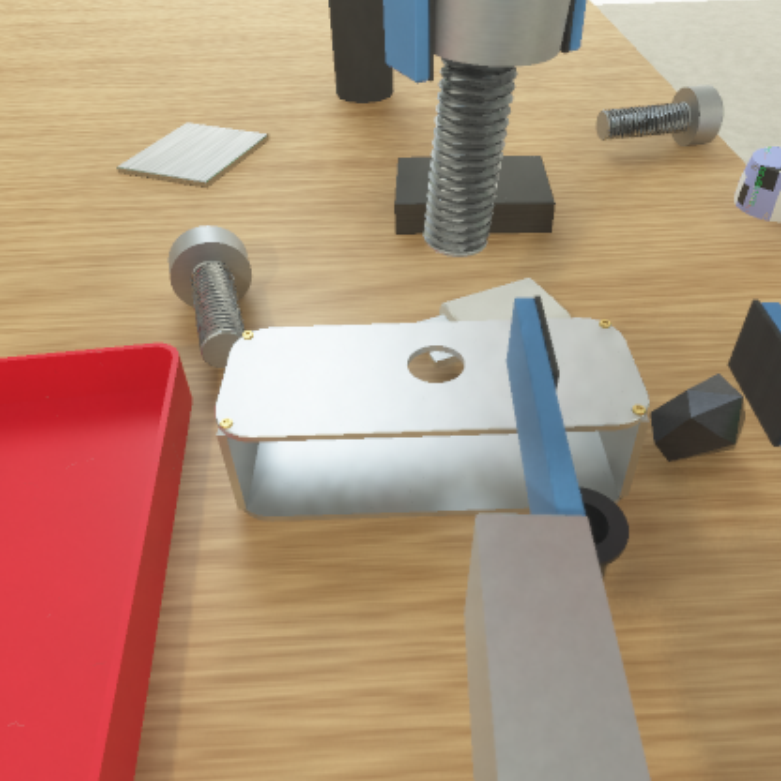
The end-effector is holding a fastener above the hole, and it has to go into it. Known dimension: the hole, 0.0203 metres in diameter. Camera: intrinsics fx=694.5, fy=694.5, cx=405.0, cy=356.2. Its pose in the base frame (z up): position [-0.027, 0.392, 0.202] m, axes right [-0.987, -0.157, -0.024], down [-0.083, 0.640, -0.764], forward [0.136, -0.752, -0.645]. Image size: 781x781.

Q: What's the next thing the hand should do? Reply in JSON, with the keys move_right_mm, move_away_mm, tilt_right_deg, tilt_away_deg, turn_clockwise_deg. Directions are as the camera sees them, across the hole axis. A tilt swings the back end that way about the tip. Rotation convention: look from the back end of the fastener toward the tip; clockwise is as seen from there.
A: {"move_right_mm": -5.6, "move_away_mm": -0.4, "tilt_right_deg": -6, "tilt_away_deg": 2, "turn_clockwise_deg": 0}
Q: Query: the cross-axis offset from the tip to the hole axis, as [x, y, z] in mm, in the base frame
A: [5.5, 1.0, 0.0]
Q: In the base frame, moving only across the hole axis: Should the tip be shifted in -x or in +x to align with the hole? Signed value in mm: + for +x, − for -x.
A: 6
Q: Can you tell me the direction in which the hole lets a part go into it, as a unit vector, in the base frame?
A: [0.00, 0.00, -1.00]
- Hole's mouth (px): (435, 363)
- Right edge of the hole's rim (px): (465, 364)
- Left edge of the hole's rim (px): (406, 363)
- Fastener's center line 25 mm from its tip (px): (465, 163)
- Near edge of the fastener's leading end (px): (455, 257)
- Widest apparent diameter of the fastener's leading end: 60 px
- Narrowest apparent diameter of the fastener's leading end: 32 px
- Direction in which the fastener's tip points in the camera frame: [-0.07, 0.74, 0.67]
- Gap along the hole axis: 49 mm
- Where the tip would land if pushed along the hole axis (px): (452, 363)
